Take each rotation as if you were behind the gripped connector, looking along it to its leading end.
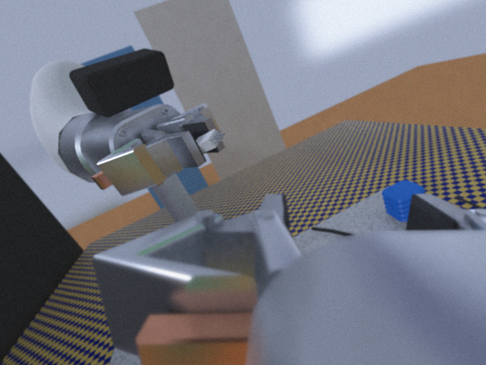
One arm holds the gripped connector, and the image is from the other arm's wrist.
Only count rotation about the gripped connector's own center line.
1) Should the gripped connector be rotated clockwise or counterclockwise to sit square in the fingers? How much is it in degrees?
20° counterclockwise
